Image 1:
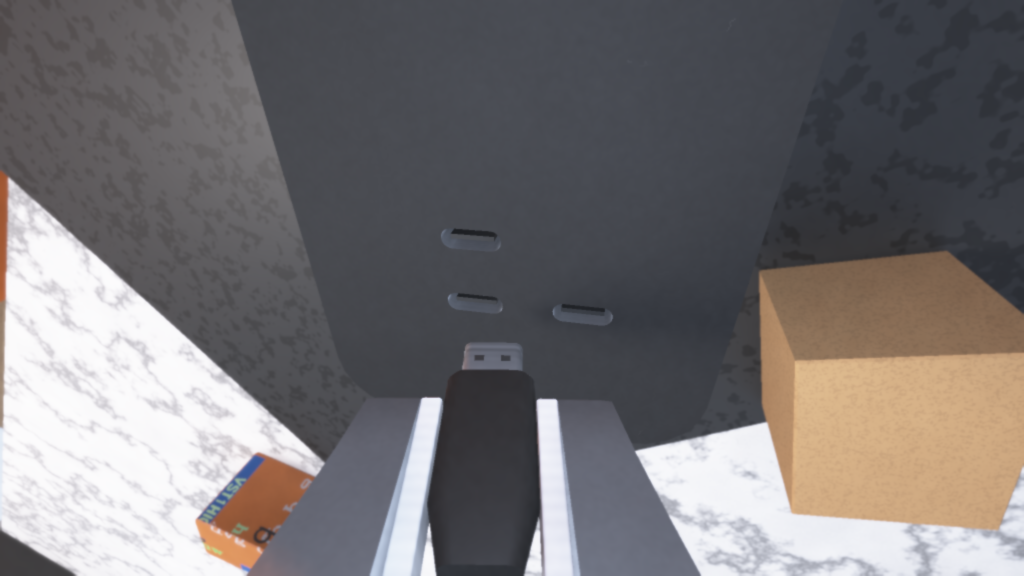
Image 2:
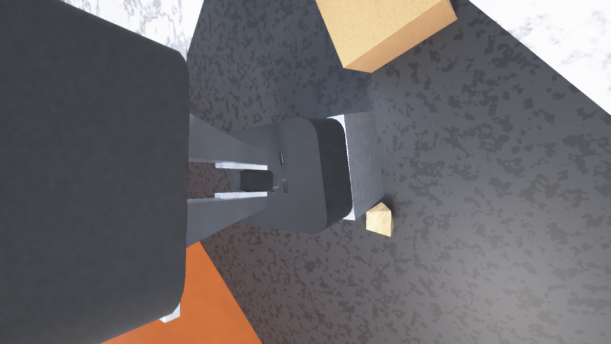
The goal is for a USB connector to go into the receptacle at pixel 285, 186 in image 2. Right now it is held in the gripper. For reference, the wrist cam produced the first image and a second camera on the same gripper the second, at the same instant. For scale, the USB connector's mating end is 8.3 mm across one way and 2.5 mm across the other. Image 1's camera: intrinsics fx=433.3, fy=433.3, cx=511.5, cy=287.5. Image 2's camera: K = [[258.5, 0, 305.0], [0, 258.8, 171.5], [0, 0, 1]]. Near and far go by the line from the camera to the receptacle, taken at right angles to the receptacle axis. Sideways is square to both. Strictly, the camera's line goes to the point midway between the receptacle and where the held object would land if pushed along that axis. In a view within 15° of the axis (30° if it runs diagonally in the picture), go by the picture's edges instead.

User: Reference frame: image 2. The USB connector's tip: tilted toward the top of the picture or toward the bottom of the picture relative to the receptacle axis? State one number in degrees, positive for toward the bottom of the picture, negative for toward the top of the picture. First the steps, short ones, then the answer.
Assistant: Tip at (277, 180)
20 mm back along its center line: (251, 180)
If it were straight, that would be at (251, 188)
The difference has a component of 6.9 px toward the top of the picture
At about 1.96 px/mm, that's 6.9 / 1.96 = 3.5 mm
Its back end leans asin(3.5 / 20) = 10° that way, so its tip points toward the bottom of the picture
Answer: 10

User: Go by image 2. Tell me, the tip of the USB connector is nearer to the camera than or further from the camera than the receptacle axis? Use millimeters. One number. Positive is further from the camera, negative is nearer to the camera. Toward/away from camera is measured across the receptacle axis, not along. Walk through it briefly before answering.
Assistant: Image 2: tip at (277, 180), receptacle at (285, 186)
Image 1: tip at (493, 347), receptacle at (475, 303)
Let g be the gap along the axis, d the offset away from image 2's camera, and s the offset downward in image 2
s ≈ -4.4 mm
In image 2 it looks 3.2 mm out along the axis: 0.69 g + 0.72 d + 0.01 s = 3.2
In image 1 it looks 4.6 mm out along the axis: 0.62 g - 0.64 d + 0.46 s = 4.6
Solving: g = 7.7 mm, d = -2.9 mm
Answer: -2.9

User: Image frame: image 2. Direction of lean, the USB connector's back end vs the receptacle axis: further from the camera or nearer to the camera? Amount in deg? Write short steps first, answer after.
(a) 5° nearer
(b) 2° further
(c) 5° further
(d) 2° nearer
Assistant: Tip at (277, 180)
20 mm back along its center line: (251, 180)
If it were straight, that would be at (251, 188)
The difference has a component of 2.3 px nearer to the camera
At about 1.27 px/mm, that's 2.3 / 1.27 = 1.8 mm
Its back end leans asin(1.8 / 20) = 5° that way, so its tip points further from the camera
Answer: a

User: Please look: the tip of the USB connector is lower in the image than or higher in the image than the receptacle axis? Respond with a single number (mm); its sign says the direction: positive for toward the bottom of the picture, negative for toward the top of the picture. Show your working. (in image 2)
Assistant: Tip at (277, 180), receptacle at (285, 186)
Gap along the axis ≈ 7.8 mm
Pushed straight in, it lands at (286, 178)
Its miss has a component of 7.3 px toward the top of the picture
Scale that way ≈ 1.67 px/mm
Offset = 7.3 / 1.67 = 4.4 mm
Answer: -4.4

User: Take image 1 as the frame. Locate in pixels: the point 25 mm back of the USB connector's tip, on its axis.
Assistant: (482, 524)

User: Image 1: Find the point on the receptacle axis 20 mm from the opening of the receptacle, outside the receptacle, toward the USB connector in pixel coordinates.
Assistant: (430, 395)

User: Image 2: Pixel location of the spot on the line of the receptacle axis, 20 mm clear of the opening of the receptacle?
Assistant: (260, 194)

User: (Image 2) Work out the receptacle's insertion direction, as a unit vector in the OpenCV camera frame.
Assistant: [0.60, -0.16, 0.78]

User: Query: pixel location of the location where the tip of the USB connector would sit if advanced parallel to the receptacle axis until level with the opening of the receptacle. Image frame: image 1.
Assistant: (505, 316)

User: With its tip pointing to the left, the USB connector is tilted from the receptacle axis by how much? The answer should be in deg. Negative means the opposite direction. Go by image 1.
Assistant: 11
